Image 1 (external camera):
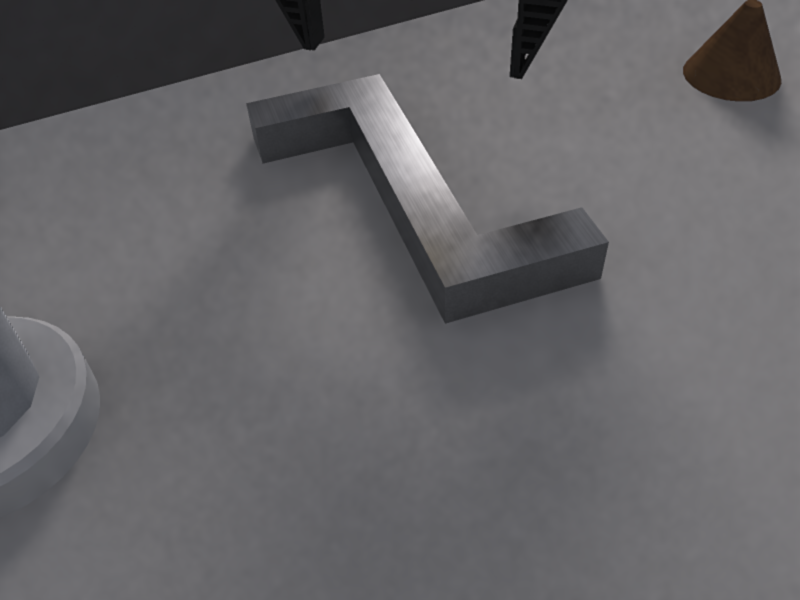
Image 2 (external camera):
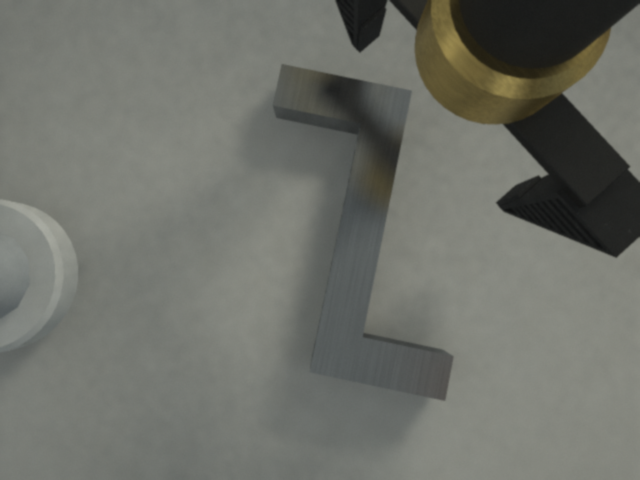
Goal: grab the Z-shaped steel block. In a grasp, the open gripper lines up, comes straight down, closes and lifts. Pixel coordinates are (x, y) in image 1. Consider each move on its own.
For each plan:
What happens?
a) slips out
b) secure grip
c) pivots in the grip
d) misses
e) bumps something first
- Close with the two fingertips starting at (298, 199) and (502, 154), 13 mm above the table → b
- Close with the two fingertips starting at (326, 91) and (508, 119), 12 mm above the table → a
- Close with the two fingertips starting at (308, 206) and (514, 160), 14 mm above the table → b
